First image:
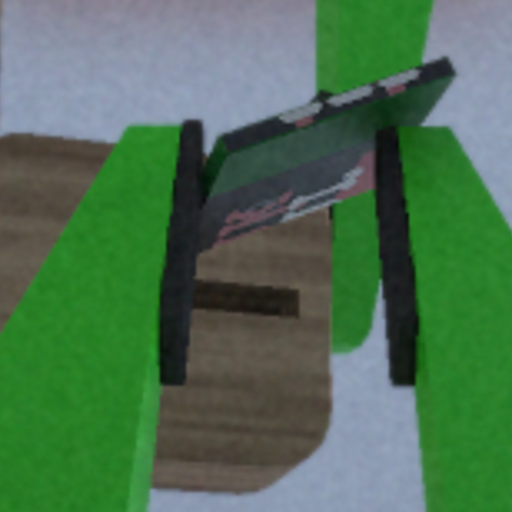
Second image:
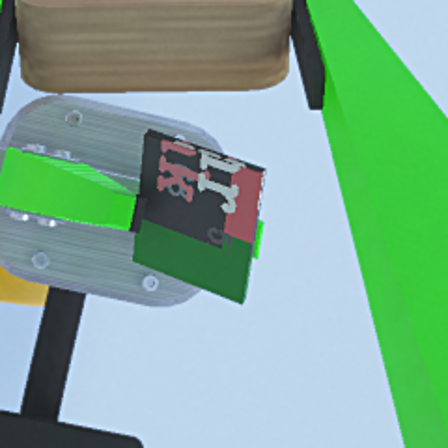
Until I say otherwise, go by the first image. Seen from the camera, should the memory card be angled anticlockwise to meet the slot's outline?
No
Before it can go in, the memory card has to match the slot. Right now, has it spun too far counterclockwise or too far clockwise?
counterclockwise
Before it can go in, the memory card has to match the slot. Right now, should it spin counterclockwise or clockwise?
clockwise
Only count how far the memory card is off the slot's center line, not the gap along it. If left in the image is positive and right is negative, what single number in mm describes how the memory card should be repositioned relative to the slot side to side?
+3.1 mm
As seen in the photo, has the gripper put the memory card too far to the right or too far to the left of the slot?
It has put it too far to the right.
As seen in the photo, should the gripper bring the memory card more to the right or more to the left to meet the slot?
It should bring it more to the left.
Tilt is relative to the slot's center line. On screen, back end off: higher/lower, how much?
Lower, 2°
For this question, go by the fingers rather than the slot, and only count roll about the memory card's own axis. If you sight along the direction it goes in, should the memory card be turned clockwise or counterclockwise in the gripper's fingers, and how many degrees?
Clockwise, 24 degrees
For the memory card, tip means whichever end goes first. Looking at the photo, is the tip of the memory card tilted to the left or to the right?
To the right.
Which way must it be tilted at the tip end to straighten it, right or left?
left
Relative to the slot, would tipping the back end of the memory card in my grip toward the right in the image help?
Yes
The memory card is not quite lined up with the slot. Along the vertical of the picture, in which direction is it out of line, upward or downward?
Upward
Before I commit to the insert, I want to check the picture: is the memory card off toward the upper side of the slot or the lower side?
It's off toward the upper side in the picture.
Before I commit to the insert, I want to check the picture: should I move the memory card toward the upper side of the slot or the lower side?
Move it toward the lower side in the picture.
